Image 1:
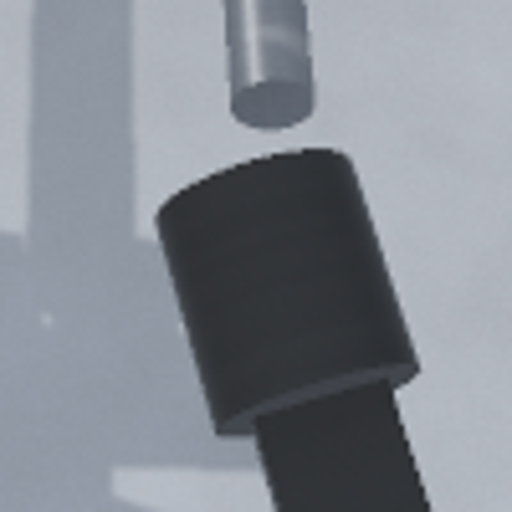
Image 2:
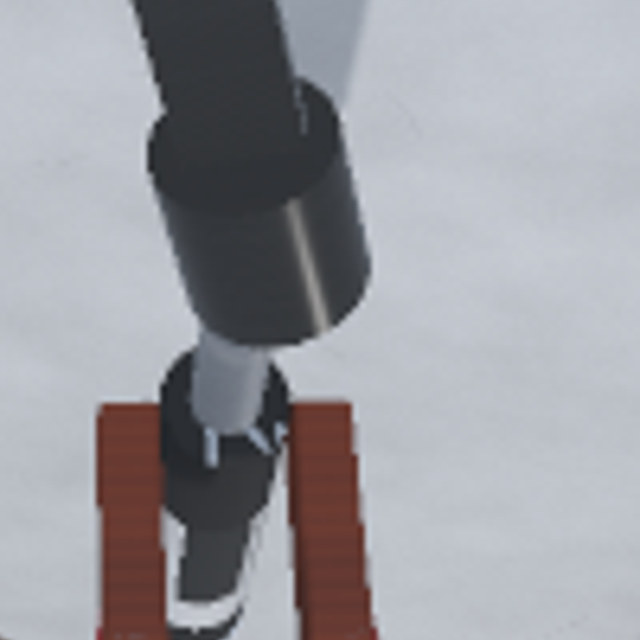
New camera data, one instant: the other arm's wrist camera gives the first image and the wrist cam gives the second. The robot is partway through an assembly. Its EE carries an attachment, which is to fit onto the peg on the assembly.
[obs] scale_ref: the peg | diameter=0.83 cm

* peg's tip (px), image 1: (273, 105)
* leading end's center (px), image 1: (253, 189)
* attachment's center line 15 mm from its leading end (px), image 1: (300, 343)
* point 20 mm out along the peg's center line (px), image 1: (288, 283)
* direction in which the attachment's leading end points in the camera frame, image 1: [-0.29, -0.88, 0.38]
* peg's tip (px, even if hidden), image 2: (243, 303)
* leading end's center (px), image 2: (278, 275)
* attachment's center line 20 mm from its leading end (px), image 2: (243, 144)
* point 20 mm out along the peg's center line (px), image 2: (258, 222)
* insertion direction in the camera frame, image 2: [-0.03, 0.49, 0.87]
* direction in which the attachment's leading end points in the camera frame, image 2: [0.21, 0.70, 0.69]
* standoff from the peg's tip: 10.8 mm
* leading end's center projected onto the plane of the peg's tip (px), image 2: (269, 317)
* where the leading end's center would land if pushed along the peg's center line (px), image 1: (246, 96)
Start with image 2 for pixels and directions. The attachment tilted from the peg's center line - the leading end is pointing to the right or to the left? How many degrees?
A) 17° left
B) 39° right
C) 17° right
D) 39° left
C
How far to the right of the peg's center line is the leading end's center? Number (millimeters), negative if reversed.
+3.0
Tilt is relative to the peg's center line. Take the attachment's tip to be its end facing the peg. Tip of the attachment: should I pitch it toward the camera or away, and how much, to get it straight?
Away, 13°
